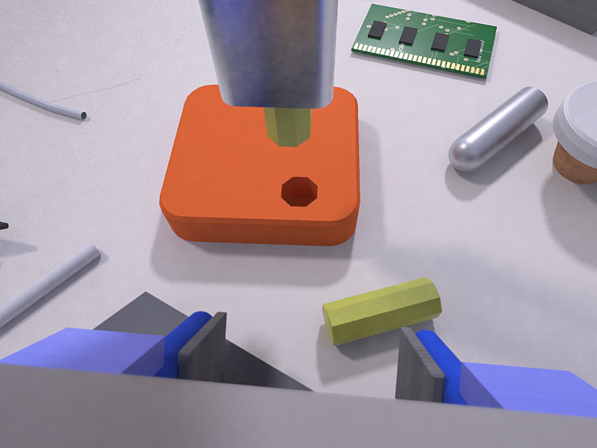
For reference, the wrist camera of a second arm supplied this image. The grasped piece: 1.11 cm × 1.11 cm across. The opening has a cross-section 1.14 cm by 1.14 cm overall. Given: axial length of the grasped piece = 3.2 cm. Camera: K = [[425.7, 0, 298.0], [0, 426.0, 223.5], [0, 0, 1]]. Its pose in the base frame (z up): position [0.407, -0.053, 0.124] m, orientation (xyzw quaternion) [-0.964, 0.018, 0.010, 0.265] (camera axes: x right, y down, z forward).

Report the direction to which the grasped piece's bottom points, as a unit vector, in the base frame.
[0.00, 0.04, -1.00]
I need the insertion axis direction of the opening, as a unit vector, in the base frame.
[0.00, 0.00, -1.00]
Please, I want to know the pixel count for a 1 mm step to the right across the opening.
3.2
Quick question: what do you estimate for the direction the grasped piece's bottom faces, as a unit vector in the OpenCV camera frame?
[0.03, 0.47, 0.88]
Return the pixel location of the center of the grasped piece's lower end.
(289, 130)
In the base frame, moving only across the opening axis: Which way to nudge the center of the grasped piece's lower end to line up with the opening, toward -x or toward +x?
+x
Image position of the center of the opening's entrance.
(299, 191)
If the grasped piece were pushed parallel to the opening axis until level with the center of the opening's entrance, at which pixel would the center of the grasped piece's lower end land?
(293, 191)
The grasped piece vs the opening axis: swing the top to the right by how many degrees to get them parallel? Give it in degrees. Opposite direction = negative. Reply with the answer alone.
+0.2
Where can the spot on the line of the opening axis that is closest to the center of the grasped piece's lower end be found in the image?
(296, 130)
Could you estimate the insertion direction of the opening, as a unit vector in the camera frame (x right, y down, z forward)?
[0.03, 0.51, 0.86]
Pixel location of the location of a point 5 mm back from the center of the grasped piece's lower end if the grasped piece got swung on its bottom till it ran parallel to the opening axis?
(288, 116)
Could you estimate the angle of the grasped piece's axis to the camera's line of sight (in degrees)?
40.8°
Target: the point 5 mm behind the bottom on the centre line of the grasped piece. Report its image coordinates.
(288, 117)
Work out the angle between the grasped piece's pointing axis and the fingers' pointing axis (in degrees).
2.4°
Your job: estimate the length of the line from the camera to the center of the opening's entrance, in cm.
13.4 cm
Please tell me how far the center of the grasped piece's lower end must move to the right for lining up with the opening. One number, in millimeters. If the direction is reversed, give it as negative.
+1.8
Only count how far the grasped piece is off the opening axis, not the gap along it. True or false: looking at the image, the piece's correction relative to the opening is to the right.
True
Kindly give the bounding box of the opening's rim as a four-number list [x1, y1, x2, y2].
[280, 176, 317, 206]
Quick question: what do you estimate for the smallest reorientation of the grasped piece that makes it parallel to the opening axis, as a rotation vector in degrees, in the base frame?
[-2, 0, 0]
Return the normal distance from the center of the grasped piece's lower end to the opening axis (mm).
1.8 mm
